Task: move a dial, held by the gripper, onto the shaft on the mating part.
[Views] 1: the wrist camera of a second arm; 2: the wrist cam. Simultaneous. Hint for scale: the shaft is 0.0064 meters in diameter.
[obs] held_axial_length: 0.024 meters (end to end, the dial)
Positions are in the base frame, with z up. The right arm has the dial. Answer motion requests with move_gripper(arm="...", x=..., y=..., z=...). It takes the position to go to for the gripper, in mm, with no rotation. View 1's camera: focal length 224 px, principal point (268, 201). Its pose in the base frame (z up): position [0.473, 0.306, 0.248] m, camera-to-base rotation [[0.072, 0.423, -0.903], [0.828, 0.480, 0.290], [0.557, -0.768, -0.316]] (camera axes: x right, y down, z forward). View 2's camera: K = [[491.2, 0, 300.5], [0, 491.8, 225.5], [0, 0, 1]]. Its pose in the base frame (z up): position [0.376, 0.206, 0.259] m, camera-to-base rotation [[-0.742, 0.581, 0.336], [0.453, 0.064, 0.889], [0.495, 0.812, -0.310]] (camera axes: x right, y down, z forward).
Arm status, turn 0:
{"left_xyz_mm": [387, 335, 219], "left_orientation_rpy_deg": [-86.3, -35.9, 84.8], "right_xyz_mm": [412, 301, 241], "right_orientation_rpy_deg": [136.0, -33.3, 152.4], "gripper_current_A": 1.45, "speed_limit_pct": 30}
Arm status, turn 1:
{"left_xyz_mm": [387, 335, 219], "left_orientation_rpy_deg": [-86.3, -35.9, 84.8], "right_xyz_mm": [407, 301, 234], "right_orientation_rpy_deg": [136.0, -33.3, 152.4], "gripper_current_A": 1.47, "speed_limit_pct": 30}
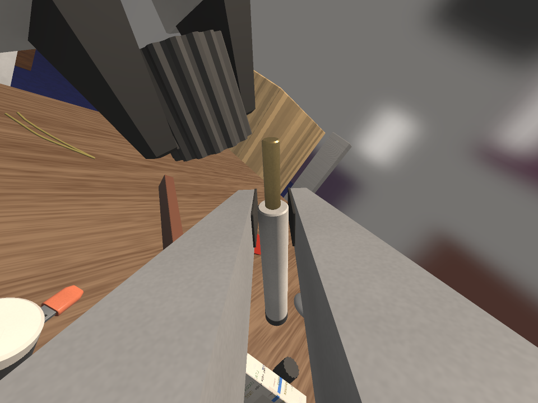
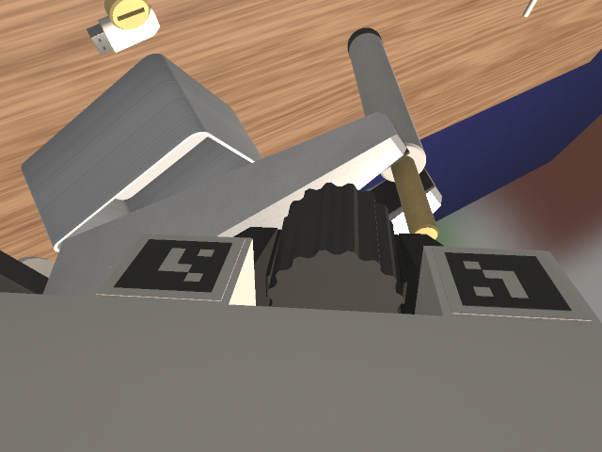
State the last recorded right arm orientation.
[136.0, -33.3, 152.4]
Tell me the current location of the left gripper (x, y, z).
[387, 335, 219]
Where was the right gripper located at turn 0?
[412, 301, 241]
